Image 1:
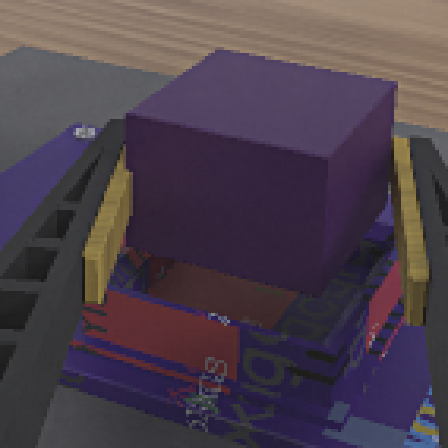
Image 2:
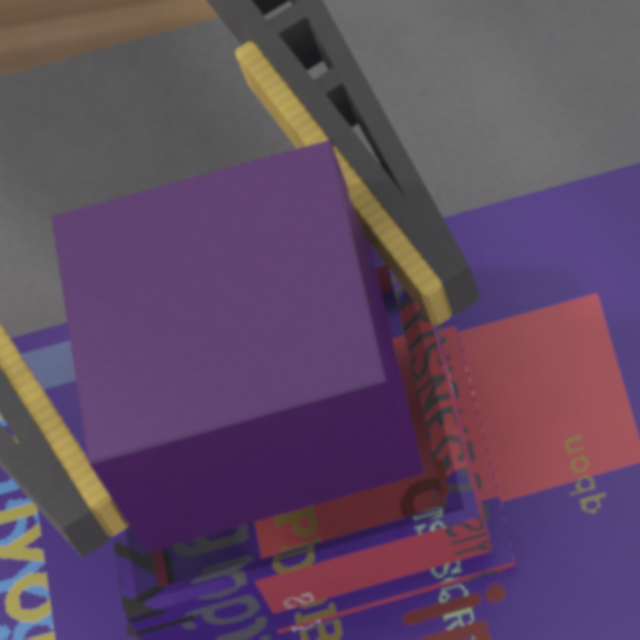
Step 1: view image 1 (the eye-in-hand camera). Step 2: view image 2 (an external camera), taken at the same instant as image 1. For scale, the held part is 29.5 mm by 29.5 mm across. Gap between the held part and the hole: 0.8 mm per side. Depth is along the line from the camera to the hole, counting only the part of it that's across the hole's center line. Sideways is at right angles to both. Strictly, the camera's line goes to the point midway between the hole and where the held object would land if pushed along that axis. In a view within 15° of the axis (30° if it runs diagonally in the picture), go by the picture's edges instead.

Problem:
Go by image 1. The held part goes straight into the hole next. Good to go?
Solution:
Yes. It's lined up and straight, so guide it straight in.

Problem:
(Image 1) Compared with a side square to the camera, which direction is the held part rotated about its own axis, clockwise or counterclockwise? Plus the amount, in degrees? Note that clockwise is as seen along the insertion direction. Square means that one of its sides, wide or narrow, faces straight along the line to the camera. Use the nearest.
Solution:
clockwise, 22.0°

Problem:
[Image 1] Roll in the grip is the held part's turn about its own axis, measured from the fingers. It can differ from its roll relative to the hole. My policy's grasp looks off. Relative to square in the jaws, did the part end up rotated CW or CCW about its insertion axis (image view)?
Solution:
CW

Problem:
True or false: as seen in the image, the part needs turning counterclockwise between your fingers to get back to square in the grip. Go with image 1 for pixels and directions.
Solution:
True
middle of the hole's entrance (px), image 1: (259, 253)
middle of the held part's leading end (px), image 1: (260, 226)
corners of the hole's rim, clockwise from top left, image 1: (115, 277), (209, 188), (390, 232), (320, 334)
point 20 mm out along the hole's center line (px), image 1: (264, 131)
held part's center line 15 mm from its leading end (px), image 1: (265, 134)
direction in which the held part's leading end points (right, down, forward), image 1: [-0.04, 0.95, 0.32]
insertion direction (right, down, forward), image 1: [-0.03, 0.95, 0.32]
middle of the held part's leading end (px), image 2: (262, 393)
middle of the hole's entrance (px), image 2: (272, 412)
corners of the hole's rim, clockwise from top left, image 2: (112, 331), (384, 255), (441, 497), (153, 580)
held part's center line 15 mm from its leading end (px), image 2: (227, 324)
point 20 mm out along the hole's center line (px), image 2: (227, 321)
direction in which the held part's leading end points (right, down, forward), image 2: [0.10, 0.53, 0.84]
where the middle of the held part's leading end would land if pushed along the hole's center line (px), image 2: (272, 413)
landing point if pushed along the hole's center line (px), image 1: (259, 253)
